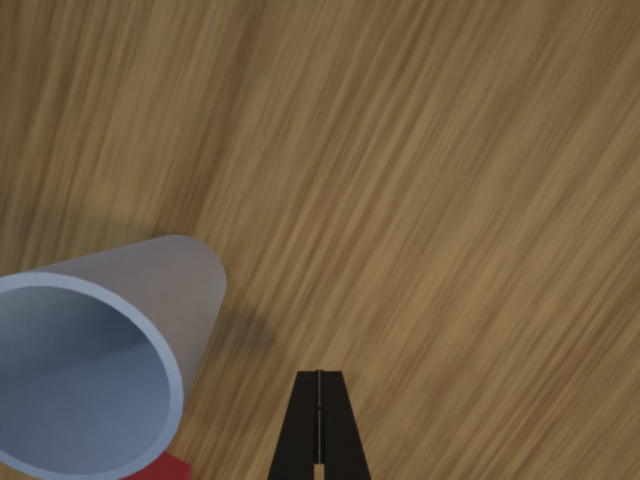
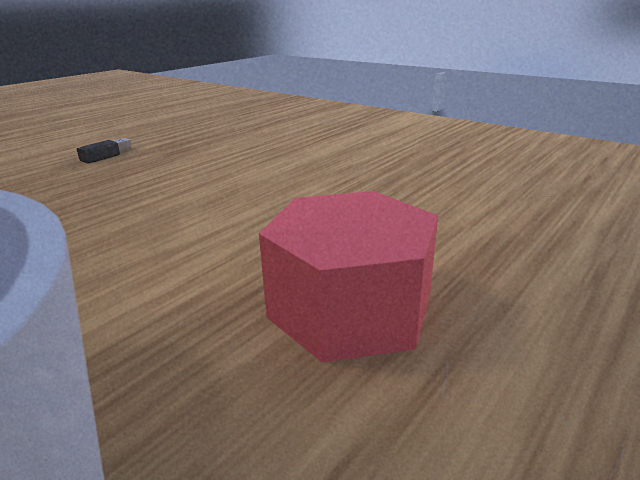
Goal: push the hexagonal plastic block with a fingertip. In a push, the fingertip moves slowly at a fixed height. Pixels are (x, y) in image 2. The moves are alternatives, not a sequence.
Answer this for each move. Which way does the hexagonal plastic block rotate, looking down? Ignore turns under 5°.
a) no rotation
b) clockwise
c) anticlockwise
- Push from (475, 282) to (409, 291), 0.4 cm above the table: a
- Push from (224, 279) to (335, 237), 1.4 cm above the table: b
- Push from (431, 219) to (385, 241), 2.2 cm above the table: a
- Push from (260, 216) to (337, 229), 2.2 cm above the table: b
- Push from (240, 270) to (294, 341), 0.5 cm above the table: c
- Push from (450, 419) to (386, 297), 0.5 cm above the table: c
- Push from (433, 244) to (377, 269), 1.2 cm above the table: a
